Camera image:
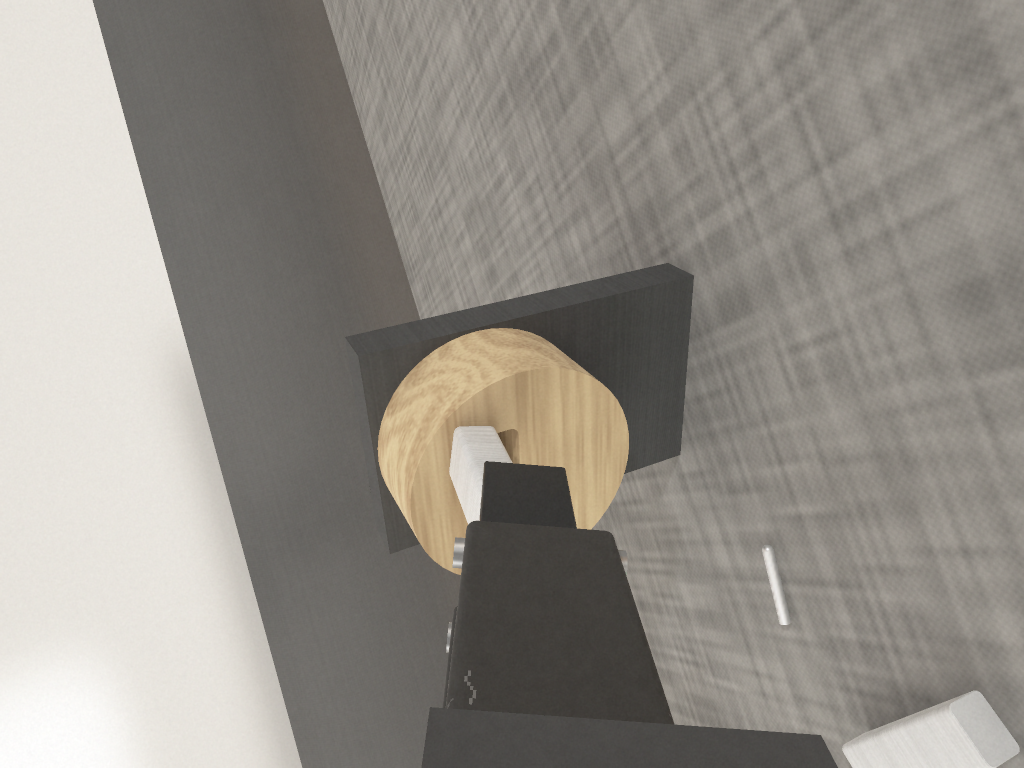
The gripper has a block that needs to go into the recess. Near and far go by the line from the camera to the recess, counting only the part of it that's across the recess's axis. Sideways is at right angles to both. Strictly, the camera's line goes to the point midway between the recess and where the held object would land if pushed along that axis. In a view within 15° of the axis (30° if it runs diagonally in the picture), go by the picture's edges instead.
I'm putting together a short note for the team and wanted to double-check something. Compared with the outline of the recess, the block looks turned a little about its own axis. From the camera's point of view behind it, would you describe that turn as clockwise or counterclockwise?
Clockwise
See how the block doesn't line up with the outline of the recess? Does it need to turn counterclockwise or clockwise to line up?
counterclockwise
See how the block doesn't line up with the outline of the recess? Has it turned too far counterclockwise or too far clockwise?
clockwise
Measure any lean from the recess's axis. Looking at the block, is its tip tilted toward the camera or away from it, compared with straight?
away
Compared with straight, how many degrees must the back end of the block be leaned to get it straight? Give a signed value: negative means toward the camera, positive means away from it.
+7.0°
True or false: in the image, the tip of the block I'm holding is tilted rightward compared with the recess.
True
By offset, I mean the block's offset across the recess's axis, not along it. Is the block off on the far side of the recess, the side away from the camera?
No
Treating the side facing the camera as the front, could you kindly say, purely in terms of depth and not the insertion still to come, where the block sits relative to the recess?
In front of it
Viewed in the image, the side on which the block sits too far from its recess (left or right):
Left
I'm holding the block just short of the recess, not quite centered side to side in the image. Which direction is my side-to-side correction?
Rightward.
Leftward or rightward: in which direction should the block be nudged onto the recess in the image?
Rightward
